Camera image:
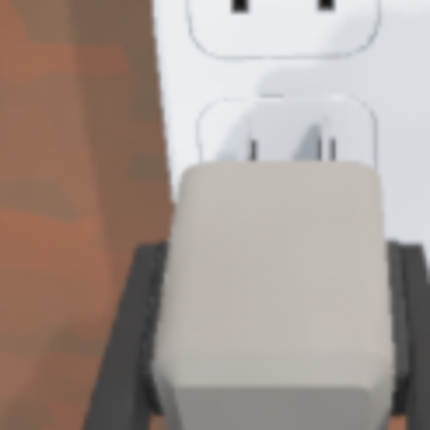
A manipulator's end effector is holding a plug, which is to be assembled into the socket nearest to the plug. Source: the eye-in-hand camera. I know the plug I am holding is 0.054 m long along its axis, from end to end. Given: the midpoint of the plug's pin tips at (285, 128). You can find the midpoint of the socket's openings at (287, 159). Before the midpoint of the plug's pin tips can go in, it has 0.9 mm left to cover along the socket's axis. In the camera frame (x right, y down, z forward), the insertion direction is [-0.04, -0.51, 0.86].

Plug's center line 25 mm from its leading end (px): (281, 246)
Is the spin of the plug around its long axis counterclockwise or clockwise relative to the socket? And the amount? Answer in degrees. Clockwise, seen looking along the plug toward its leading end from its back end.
0°
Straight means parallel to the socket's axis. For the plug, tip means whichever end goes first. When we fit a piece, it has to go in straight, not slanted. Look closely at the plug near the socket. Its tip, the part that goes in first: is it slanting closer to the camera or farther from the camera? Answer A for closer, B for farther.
A
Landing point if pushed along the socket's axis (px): (285, 125)
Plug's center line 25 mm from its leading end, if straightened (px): (285, 220)
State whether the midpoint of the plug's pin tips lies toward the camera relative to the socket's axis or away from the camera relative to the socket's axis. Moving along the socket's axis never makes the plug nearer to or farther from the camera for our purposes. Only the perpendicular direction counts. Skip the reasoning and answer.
Toward
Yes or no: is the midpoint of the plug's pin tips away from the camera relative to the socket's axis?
No
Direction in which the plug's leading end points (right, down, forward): [-0.01, -0.67, 0.74]
